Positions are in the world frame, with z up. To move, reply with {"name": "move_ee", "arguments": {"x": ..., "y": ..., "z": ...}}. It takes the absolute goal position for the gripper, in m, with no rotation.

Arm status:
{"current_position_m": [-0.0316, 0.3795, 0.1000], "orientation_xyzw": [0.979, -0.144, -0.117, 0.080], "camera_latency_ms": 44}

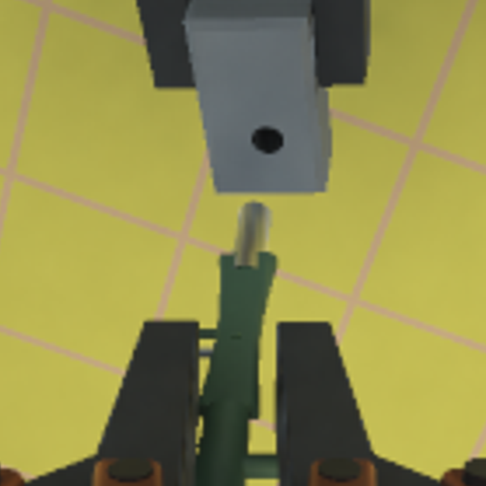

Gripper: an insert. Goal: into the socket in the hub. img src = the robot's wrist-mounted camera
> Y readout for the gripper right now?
0.3795
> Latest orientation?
[0.979, -0.144, -0.117, 0.080]
